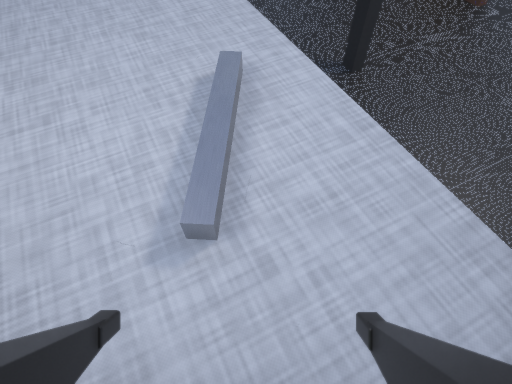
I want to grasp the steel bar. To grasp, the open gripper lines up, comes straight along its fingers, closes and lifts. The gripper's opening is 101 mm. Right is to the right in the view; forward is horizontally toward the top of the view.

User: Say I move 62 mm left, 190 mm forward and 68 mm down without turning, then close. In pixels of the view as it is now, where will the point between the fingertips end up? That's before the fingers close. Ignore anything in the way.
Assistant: (184, 129)

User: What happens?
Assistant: It's held firmly, and lifts cleanly.
